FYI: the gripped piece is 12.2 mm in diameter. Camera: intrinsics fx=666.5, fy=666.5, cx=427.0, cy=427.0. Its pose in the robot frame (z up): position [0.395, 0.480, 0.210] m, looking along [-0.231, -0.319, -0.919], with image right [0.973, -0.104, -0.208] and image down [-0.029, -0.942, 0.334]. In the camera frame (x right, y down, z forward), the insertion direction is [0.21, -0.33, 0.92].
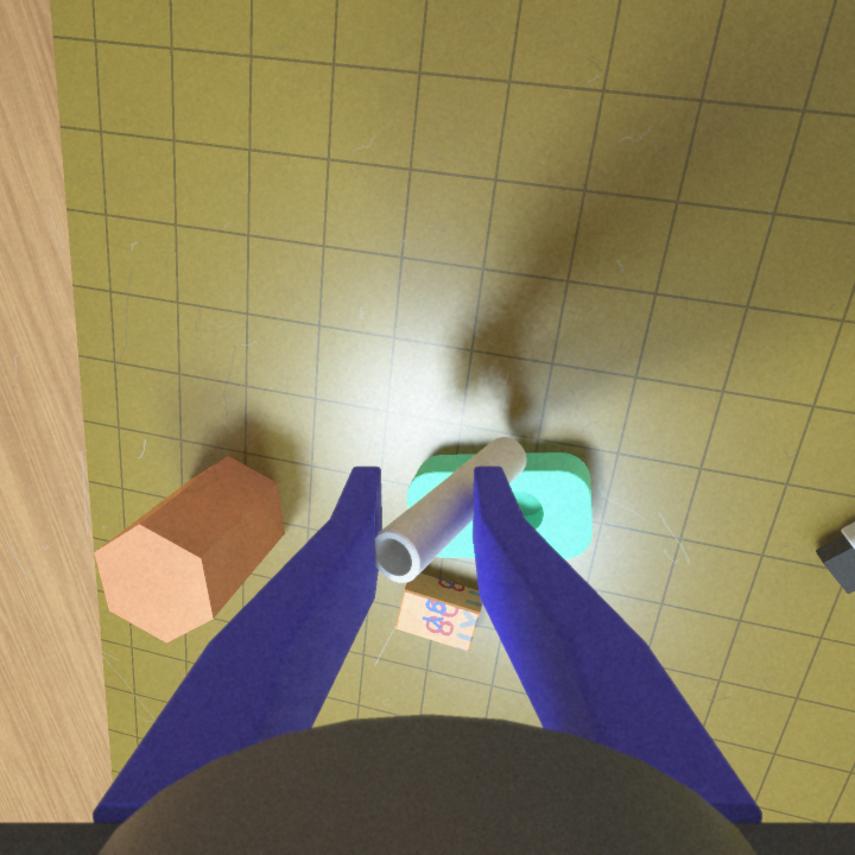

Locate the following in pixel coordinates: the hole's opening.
[519, 513]

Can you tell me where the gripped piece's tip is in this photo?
[506, 456]

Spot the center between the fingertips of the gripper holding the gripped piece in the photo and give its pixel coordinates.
[427, 504]

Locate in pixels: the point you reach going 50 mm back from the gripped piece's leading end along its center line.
[424, 530]

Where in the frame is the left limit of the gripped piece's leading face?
[487, 450]

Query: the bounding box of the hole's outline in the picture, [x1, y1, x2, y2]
[496, 491, 543, 534]

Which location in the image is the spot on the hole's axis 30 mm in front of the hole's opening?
[510, 565]

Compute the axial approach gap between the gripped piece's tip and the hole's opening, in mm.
1.9 mm

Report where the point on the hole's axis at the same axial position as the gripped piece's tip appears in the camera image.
[519, 515]

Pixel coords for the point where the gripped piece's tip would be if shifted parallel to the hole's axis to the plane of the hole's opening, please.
[507, 454]

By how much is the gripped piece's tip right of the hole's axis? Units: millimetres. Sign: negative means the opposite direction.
-7.3

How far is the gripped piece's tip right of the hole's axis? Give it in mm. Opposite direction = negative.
-7.3

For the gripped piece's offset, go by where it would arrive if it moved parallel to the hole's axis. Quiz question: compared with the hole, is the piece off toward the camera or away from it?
Toward it

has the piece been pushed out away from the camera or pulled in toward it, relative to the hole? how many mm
pulled in toward the camera, 17.8 mm

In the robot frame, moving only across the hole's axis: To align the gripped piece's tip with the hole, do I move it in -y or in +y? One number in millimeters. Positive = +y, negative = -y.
-19.0

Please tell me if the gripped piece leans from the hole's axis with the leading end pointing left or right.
right

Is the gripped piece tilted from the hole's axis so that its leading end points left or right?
right

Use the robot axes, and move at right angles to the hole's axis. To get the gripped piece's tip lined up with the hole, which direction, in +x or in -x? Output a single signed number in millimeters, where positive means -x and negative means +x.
-2.5

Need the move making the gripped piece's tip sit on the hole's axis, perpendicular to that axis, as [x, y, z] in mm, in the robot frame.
[2.5, -19.0, 0.0]

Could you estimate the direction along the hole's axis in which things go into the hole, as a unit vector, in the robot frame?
[0.00, 0.00, -1.00]

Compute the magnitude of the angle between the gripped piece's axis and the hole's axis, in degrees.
16 degrees
